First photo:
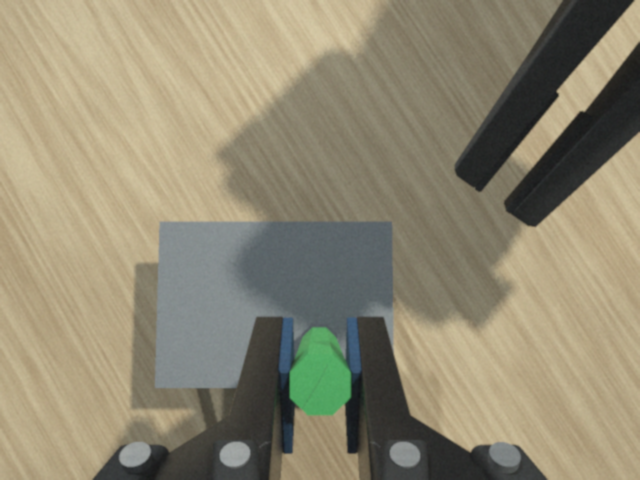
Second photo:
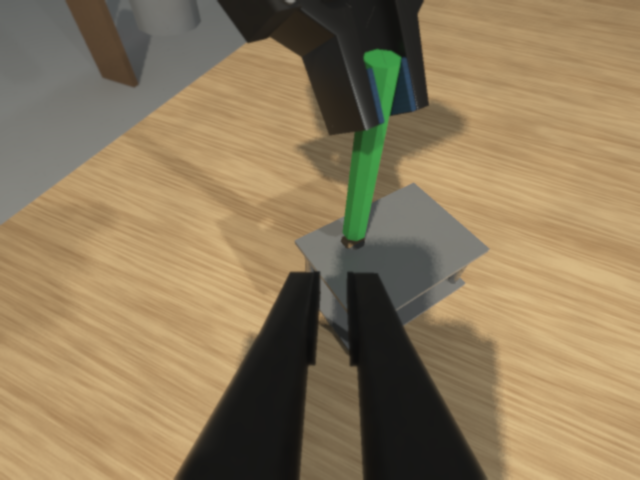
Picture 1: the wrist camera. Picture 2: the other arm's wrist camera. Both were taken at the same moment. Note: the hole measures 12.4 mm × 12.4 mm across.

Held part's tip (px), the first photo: x=319, y=344
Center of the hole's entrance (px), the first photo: x=319, y=342
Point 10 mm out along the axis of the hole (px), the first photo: x=319, y=344
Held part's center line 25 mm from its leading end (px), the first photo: x=319, y=352
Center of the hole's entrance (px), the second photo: x=353, y=239
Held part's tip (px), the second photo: x=354, y=231
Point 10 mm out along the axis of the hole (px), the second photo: x=355, y=227
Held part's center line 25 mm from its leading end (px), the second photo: x=359, y=196
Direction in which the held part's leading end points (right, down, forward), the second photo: [-0.03, 0.60, 0.80]
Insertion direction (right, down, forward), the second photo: [-0.03, 0.60, 0.80]
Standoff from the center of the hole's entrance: 6.5 mm
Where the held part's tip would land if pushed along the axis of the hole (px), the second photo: x=352, y=239
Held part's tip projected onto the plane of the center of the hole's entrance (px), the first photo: x=319, y=342
